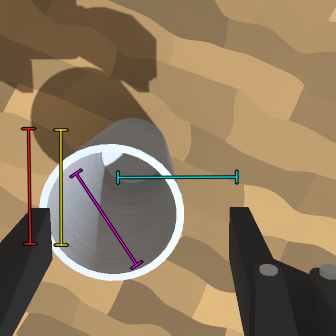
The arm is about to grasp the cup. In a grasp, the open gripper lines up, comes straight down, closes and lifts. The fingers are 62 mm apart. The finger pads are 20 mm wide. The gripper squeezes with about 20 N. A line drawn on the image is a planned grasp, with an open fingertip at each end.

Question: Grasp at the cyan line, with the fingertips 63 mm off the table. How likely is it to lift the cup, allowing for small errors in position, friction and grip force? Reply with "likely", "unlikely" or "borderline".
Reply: likely
